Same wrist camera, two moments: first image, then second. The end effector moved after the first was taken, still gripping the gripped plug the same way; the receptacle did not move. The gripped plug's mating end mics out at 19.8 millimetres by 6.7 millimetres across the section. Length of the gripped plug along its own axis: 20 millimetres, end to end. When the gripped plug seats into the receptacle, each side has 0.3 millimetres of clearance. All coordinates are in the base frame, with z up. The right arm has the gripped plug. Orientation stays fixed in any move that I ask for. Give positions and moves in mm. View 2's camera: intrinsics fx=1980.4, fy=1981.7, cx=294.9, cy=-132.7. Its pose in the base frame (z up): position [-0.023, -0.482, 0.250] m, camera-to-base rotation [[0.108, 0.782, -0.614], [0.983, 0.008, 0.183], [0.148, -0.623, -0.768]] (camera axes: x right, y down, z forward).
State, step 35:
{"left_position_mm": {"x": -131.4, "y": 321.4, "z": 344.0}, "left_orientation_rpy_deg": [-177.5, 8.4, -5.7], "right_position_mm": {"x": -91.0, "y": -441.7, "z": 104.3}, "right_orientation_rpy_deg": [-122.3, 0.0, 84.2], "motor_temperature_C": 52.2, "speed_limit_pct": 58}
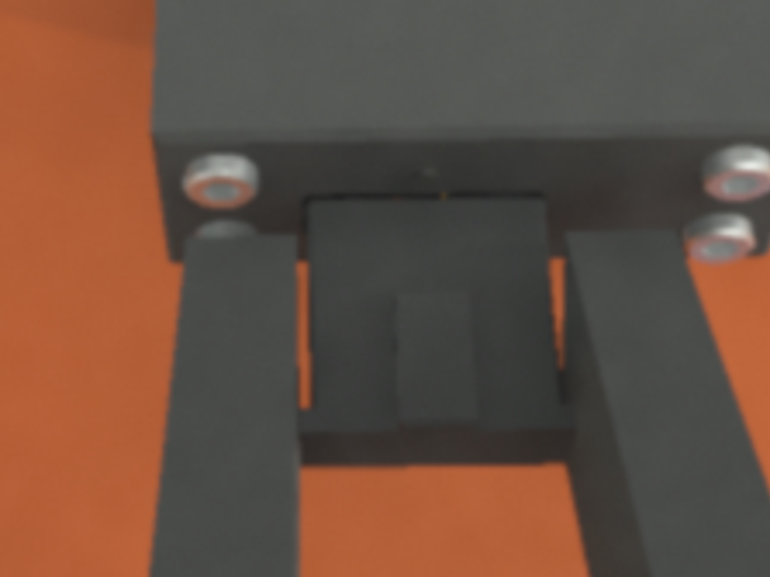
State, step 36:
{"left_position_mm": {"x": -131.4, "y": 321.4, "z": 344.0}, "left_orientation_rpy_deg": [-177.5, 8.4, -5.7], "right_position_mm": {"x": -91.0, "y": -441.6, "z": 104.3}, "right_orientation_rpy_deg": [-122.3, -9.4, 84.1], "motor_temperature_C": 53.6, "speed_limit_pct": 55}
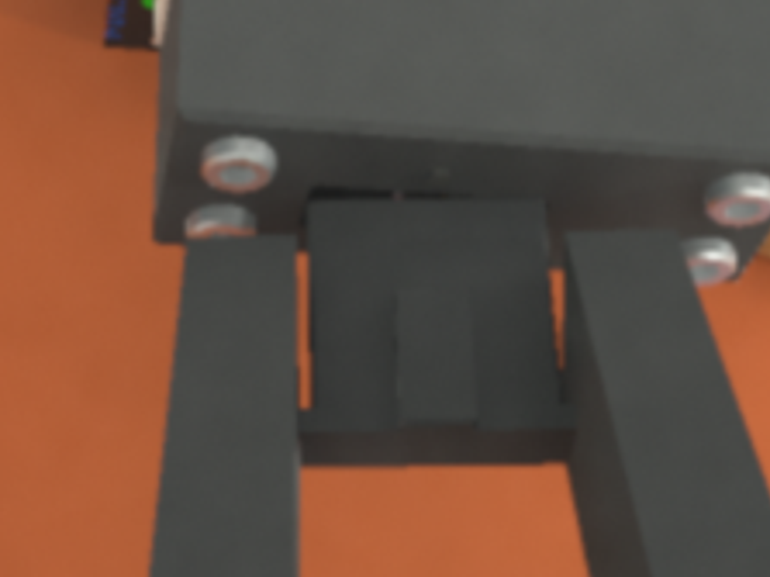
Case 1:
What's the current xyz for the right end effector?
{"x": -91.0, "y": -441.6, "z": 104.3}
